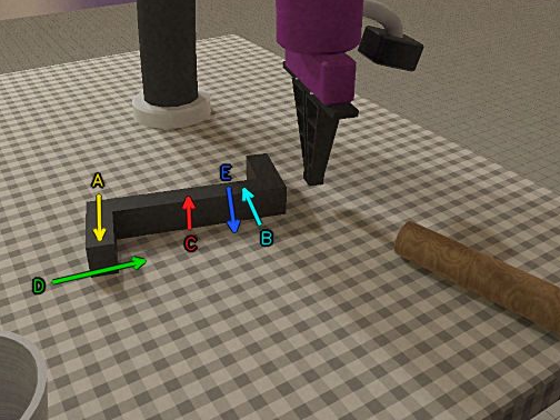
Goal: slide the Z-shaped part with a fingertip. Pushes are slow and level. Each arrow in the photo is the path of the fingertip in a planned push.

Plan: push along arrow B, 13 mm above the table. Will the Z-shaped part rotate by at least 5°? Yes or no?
Yes
